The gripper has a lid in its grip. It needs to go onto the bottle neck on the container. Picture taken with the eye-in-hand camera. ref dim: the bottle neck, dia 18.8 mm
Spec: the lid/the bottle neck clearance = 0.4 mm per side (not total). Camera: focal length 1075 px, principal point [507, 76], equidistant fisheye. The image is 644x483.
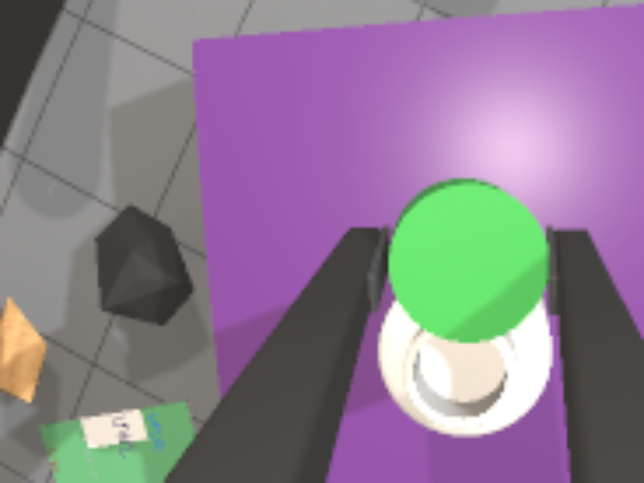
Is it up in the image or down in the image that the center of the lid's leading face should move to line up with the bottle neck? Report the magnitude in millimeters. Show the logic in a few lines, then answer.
Leading end at [463, 249], bottle neck at [459, 374]
Gap along the axis ≈ 5.1 mm
Pushed straight on, it lands at [464, 246]
Its miss has a component of 127.6 px up in the image
Scale that way ≈ 6.03 px/mm
Offset = 127.6 / 6.03 = 21.2 mm
Answer: 21.2 mm down
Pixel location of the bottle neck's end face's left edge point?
[402, 373]
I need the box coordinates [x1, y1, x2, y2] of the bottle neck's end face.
[402, 318, 517, 428]
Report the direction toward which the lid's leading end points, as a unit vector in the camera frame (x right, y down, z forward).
[-0.09, 0.05, 0.99]
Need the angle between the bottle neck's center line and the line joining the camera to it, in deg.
13
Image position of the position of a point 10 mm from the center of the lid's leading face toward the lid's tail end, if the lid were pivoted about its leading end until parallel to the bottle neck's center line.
[459, 256]
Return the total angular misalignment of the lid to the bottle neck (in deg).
6
